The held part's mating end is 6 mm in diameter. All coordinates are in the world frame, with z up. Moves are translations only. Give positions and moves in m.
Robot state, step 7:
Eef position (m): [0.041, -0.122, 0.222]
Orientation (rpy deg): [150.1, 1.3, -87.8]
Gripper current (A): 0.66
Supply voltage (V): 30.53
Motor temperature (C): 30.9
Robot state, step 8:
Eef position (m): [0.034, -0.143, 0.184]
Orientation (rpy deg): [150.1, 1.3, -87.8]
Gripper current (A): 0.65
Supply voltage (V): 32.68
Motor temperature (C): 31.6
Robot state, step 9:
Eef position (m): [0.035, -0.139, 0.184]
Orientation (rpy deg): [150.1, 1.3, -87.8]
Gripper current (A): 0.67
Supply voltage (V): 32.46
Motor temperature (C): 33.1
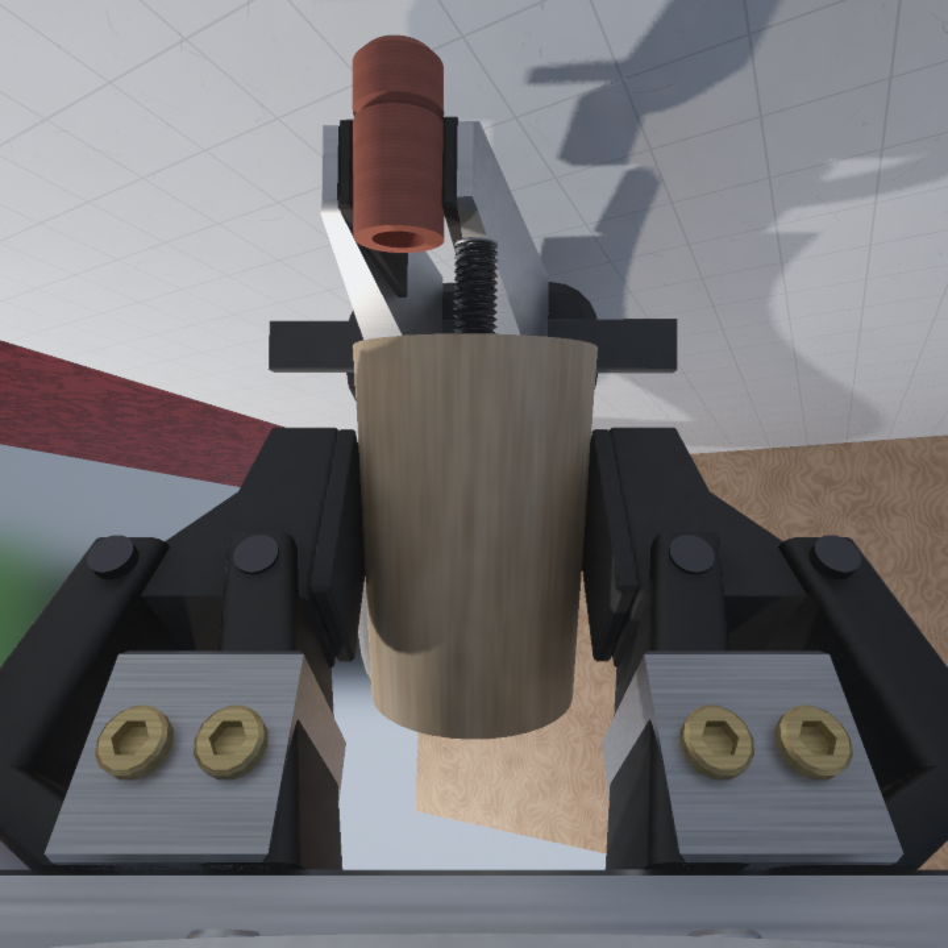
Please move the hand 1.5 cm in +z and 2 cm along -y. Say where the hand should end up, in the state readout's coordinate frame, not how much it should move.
[0.035, -0.159, 0.199]

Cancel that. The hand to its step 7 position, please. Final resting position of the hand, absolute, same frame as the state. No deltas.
[0.041, -0.122, 0.222]
